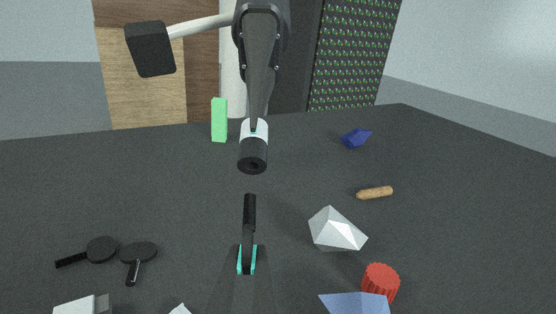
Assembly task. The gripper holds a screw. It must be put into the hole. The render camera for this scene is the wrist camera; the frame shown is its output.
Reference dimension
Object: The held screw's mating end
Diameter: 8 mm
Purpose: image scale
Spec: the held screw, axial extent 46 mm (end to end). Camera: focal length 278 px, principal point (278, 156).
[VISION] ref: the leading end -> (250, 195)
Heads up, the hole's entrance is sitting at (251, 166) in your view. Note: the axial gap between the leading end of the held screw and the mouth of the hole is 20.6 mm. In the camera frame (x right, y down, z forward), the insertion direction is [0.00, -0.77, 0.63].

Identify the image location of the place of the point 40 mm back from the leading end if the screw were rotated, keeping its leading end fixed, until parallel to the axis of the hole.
(246, 259)
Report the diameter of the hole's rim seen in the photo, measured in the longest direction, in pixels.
13 px
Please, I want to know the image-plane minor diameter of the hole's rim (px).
8 px
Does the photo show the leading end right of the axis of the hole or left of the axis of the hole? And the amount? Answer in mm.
0 mm
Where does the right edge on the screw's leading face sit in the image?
(256, 195)
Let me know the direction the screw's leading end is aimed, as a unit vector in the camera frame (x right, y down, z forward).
[-0.03, -0.76, 0.65]
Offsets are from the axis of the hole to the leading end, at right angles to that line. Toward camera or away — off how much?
4 mm away from the camera.
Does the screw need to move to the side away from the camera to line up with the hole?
No
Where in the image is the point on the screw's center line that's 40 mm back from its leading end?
(247, 258)
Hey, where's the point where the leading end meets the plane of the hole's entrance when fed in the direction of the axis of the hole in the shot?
(252, 169)
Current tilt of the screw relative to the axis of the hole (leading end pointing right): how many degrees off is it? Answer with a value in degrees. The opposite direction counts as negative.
-1
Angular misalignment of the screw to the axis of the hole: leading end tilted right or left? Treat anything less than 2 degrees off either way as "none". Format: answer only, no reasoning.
none
